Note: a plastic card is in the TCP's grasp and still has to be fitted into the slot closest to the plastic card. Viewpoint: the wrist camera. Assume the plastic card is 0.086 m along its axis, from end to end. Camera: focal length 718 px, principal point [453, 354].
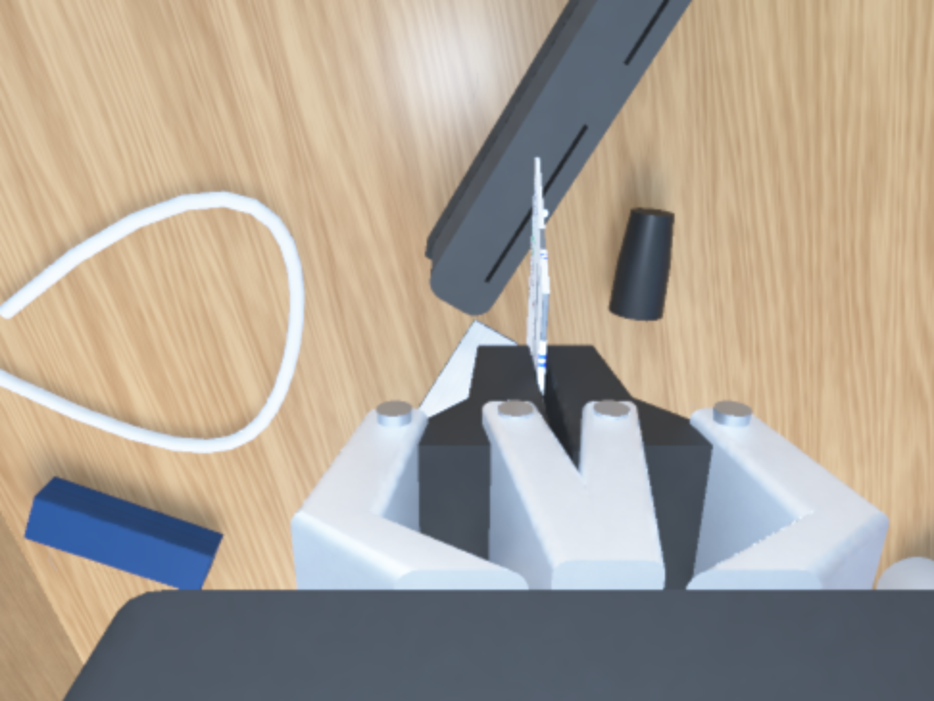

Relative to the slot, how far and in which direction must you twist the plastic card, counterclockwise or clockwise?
Twist it 31° clockwise.
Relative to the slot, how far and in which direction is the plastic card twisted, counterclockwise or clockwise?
It's twisted 31° counterclockwise.
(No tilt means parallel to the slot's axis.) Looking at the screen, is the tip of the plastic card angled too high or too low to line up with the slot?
Too high
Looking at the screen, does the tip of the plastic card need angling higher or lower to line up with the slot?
Lower
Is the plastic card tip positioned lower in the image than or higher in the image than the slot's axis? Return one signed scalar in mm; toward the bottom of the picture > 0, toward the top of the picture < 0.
8.4
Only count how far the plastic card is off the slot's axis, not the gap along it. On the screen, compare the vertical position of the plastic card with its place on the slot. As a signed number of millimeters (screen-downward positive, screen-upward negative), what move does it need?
-8.4 mm
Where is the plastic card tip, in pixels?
[532, 261]
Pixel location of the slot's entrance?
[534, 207]
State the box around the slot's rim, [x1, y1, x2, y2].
[485, 126, 587, 281]
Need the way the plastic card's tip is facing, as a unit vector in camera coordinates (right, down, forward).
[0.09, -0.46, 0.88]
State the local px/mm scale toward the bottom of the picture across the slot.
3.3
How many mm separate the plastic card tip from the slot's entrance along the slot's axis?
Hard to tell from nearly end-on: about 16 to 39 mm. A side view would help.
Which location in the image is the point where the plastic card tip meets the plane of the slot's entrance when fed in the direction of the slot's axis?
[521, 234]
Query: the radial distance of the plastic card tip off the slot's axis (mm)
9.1 mm
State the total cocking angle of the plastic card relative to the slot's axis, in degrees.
8 deg
